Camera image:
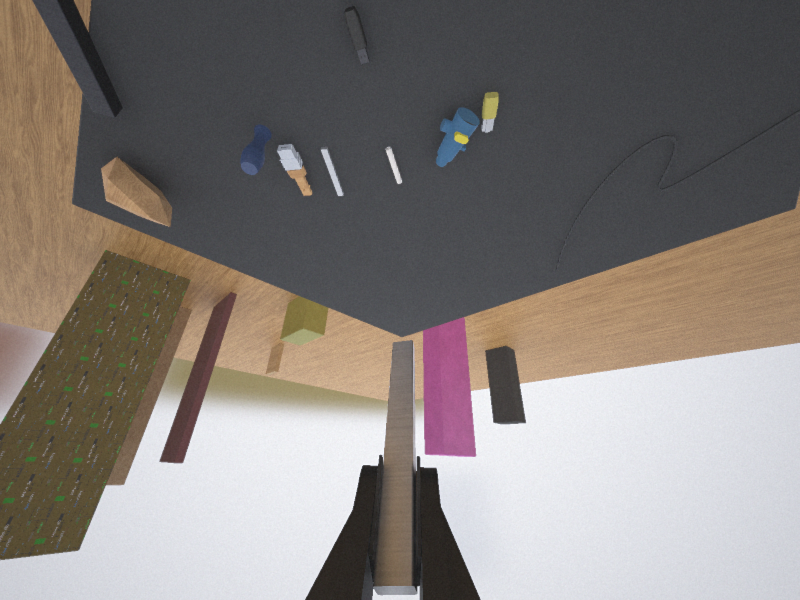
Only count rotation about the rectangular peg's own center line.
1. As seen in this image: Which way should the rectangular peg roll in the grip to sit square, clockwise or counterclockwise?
Clockwise
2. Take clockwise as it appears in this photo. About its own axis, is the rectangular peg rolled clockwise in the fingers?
No
